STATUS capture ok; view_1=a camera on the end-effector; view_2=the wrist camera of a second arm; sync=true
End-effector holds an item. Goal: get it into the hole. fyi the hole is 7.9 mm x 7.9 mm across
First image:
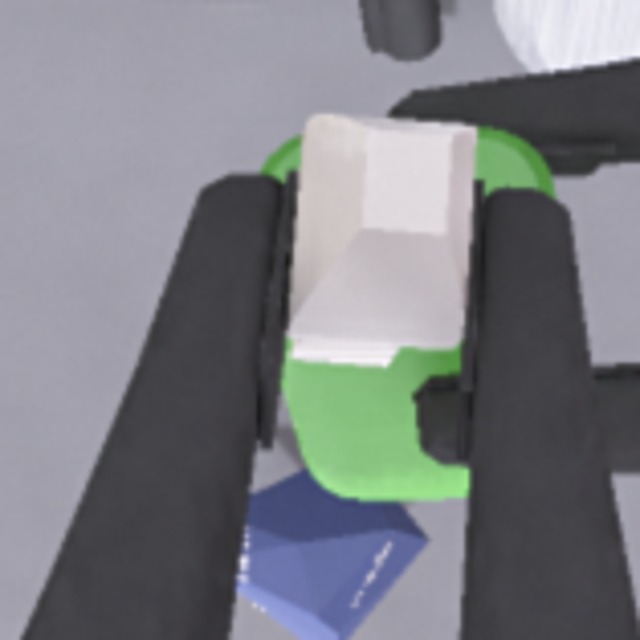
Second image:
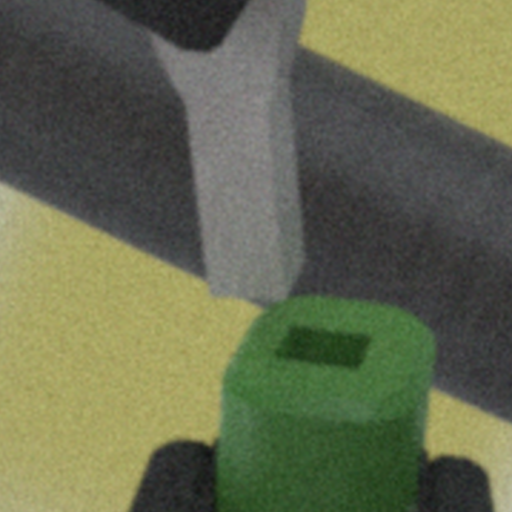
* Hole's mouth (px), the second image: (323, 346)
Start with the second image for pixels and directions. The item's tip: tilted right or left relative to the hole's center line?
Right
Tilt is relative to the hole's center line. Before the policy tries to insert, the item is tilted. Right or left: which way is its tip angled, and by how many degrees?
Right, 8 degrees
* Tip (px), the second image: (258, 281)
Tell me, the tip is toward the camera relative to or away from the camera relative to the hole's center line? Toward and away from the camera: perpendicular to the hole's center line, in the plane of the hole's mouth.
Away
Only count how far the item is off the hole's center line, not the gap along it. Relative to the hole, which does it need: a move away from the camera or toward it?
toward
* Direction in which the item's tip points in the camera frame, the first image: [-0.13, 0.25, 0.96]
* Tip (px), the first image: (342, 316)
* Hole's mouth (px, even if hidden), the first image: (411, 236)
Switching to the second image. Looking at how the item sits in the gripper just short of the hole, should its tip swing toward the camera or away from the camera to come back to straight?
Its tip should swing 6° toward the camera.
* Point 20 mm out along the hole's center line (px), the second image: (338, 136)
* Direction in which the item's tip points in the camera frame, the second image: [0.05, 0.85, 0.53]
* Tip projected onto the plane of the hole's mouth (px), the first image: (344, 327)
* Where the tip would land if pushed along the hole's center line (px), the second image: (256, 314)
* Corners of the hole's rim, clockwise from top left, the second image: (290, 324), (372, 335), (359, 369), (272, 357)
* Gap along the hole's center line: 3 mm
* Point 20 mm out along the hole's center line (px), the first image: (404, 152)
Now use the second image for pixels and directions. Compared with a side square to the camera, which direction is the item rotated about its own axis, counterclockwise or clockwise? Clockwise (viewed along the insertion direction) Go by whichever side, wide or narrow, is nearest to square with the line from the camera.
Clockwise
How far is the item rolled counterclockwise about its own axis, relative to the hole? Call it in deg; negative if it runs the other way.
-3
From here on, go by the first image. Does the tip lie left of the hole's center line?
Yes
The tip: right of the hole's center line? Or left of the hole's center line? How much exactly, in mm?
Left, 6 mm
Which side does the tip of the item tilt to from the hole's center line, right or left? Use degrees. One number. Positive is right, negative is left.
-6
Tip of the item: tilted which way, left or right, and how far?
6° to the left
